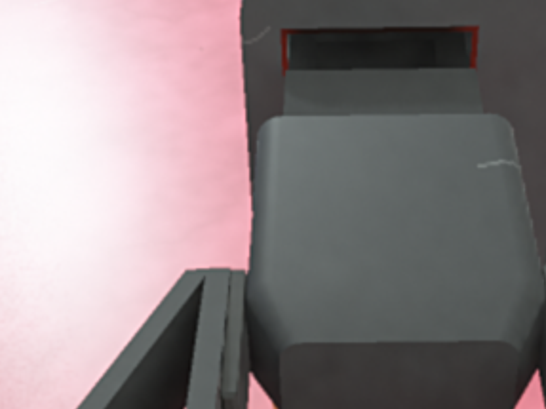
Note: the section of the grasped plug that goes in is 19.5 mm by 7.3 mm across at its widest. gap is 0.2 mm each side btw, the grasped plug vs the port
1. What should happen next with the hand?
It's lined up and straight, so guide it straight in.
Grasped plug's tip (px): (379, 99)
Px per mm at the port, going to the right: 9.2
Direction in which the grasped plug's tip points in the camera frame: [0.00, -0.64, 0.77]
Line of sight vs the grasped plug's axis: 31.4 degrees
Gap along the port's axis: 7.2 mm
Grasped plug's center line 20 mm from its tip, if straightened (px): (387, 212)
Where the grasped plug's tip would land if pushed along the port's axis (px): (377, 64)
